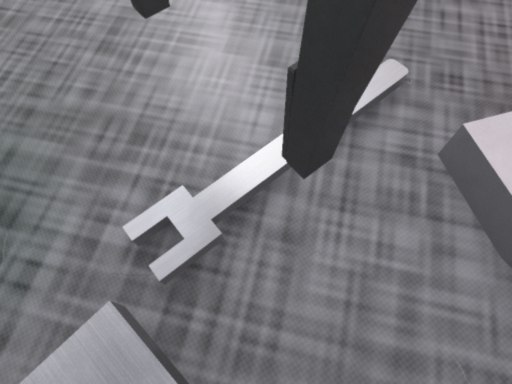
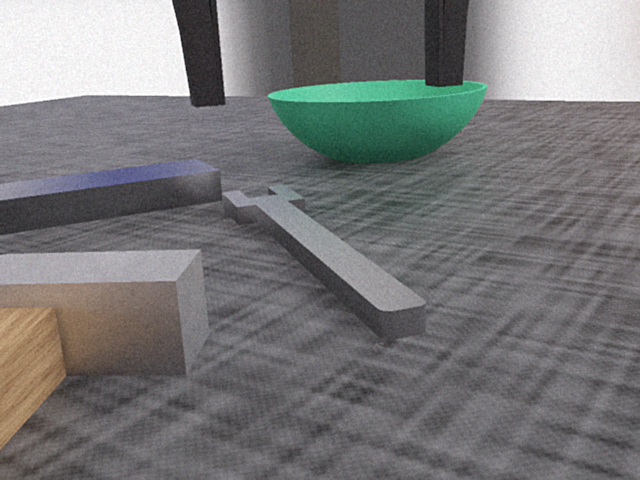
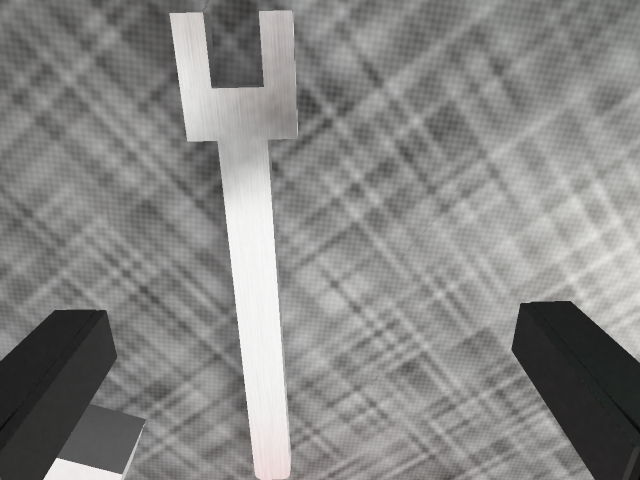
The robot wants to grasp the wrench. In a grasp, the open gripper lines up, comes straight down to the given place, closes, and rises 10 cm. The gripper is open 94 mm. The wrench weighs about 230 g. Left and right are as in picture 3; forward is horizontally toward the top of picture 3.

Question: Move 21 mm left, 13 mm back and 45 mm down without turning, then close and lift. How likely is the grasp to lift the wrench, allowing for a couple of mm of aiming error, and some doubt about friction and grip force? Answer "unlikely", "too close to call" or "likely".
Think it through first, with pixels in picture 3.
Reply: Open fingertips: [112, 286] and [392, 281]
Their height above the table: 16 mm
Way in: clear.
Between the pads: nothing. They close 7 mm short of it.
Answer: unlikely
